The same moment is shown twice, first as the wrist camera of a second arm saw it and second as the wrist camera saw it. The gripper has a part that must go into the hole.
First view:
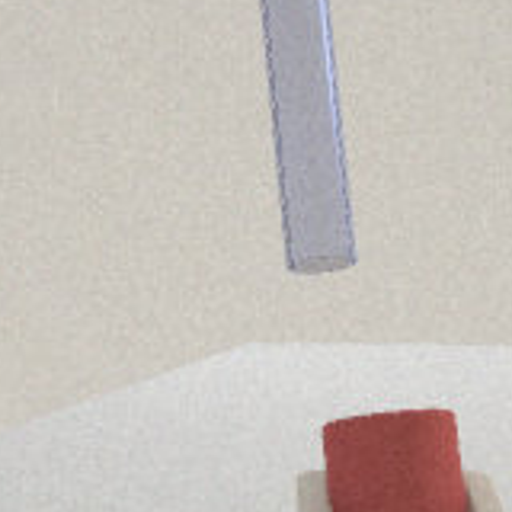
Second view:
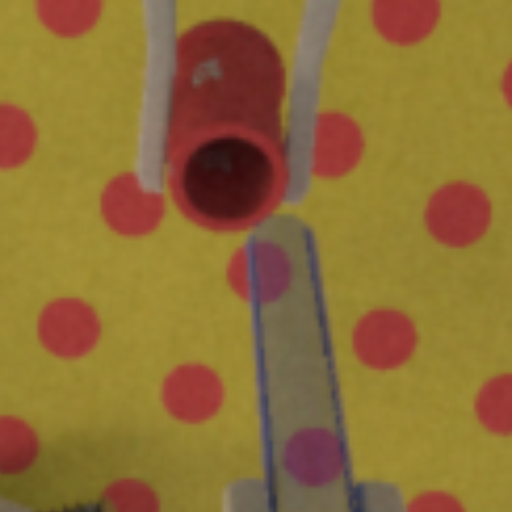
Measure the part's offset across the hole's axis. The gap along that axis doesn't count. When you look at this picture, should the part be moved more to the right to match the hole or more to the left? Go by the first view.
right
